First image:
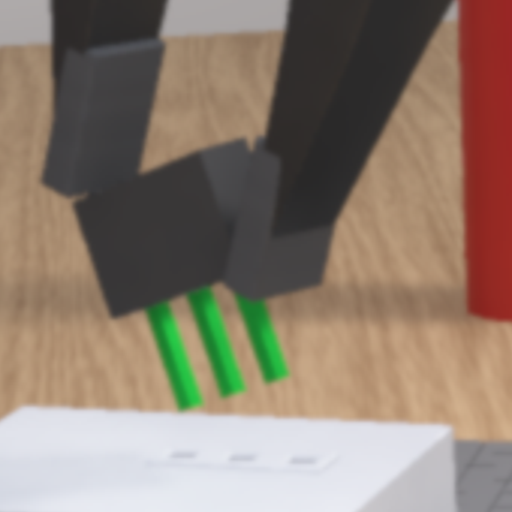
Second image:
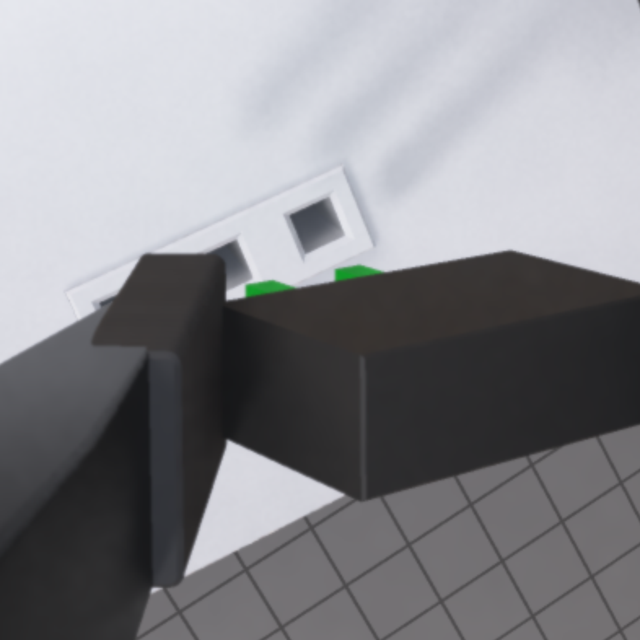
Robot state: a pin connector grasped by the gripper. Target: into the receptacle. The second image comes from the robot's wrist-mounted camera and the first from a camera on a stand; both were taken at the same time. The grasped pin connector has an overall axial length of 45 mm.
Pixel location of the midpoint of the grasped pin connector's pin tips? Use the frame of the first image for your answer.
x=234, y=394
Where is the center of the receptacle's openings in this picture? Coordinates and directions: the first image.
x=241, y=456
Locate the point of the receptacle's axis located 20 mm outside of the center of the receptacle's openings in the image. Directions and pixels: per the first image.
x=236, y=353
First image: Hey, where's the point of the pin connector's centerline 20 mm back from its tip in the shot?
x=199, y=294
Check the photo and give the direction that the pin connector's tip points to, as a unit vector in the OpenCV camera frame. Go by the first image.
[0.32, 0.95, -0.04]
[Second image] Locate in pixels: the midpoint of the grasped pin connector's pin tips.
x=258, y=297
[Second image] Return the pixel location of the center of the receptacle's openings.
x=226, y=270
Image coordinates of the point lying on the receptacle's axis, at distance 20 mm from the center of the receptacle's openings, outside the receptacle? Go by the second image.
x=262, y=315
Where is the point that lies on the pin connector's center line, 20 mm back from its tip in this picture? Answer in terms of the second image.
x=365, y=334
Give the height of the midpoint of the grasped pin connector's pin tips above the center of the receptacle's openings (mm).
11.7
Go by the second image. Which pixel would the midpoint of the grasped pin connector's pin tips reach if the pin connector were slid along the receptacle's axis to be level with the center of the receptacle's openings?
x=237, y=272
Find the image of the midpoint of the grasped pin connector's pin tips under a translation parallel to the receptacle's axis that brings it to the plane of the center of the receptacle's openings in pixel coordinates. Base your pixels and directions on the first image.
x=237, y=454
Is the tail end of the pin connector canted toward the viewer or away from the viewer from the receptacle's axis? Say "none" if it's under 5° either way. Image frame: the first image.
away
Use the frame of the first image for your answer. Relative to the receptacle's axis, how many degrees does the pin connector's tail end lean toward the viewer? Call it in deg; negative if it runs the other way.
-13
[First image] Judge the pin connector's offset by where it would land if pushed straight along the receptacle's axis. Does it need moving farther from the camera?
No.
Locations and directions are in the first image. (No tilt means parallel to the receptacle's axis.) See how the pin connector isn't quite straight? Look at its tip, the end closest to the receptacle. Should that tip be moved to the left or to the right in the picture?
Left
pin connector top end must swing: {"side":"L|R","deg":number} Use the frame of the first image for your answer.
{"side":"R","deg":16}
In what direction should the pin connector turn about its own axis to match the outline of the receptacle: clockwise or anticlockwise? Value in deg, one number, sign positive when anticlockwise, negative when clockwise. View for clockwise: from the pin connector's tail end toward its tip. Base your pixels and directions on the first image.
22
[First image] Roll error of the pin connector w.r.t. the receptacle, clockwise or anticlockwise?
clockwise
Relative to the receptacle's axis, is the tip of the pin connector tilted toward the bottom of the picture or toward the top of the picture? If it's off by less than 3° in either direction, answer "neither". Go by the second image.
neither
